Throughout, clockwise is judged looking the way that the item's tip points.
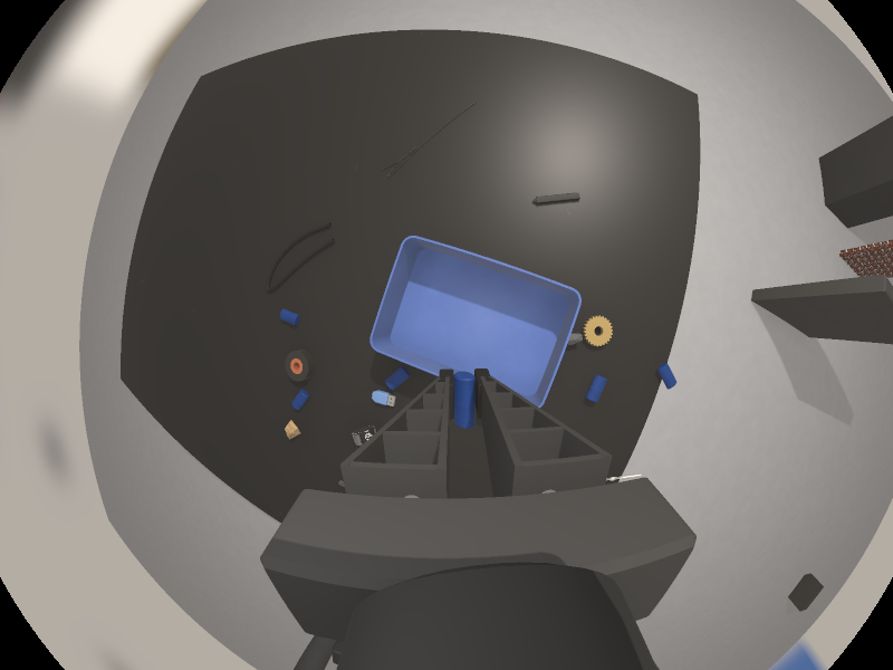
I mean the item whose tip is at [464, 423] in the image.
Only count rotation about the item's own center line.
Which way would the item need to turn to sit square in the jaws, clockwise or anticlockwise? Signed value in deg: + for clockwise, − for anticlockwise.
19
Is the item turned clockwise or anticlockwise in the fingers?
anticlockwise
